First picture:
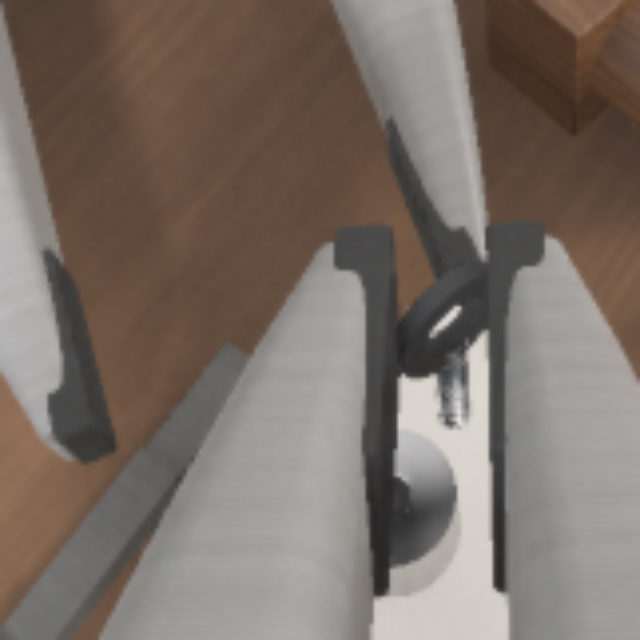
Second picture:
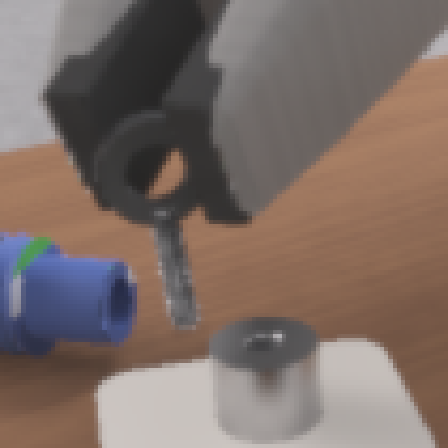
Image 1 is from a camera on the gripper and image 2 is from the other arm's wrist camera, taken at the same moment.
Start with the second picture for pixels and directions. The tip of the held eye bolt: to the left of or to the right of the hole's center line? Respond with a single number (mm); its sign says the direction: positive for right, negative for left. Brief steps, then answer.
Leading end at (185, 321), hole at (263, 342)
Gap along the axis ≈ 5.8 mm
Pushed straight in, it lands at (190, 358)
Its miss has a component of 74.2 px left
Scale that way ≈ 7.23 px/mm
Offset = 74.2 / 7.23 = 10.3 mm
So: -10.3
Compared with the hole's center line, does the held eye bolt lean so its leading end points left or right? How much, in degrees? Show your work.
Leading end at (185, 321)
20 mm back along its center line: (158, 187)
If it were straight, that would be at (167, 181)
The difference has a component of 9.0 px left
At about 8.15 px/mm, that's 9.0 / 8.15 = 1.1 mm
Its top leans asin(1.1 / 20) = 3° that way, so its leading end points right
So: Right, 3°
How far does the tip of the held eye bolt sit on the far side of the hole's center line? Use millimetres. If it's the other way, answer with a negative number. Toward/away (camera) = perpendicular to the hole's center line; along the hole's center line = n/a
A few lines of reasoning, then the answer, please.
The second picture: leading end at (185, 321), hole at (263, 342)
The first picture: leading end at (454, 414), hole at (390, 496)
Let g be the gap along the axis, d the offset away from the second picture's camera, and s the offset to the right in the second picture
s ≈ -10.3 mm
In the second picture it looks 3.7 mm out along the axis: 0.87 g + 0.49 d + 0.02 s = 3.7
In the first picture it looks 6.4 mm out along the axis: 0.31 g - 0.92 d - 0.23 s = 6.4
Solving: g = 5.8 mm, d = -2.4 mm
So: -2.4
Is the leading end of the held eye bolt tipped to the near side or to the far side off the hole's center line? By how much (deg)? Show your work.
Leading end at (185, 321)
20 mm back along its center line: (158, 187)
If it were straight, that would be at (167, 181)
The difference has a component of 4.3 px to the near side
At about 2.95 px/mm, that's 4.3 / 2.95 = 1.5 mm
Its top leans asin(1.5 / 20) = 4° that way, so its leading end points to the far side
So: Far side, 4°
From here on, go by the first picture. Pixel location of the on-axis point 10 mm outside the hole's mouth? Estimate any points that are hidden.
(383, 467)
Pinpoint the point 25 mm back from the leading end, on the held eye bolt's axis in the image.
(446, 305)
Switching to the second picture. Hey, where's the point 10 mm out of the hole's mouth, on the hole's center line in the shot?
(258, 279)
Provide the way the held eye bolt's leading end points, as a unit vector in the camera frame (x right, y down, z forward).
[0.06, 0.78, 0.62]
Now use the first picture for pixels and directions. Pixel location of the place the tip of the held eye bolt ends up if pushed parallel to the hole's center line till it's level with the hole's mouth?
(456, 431)
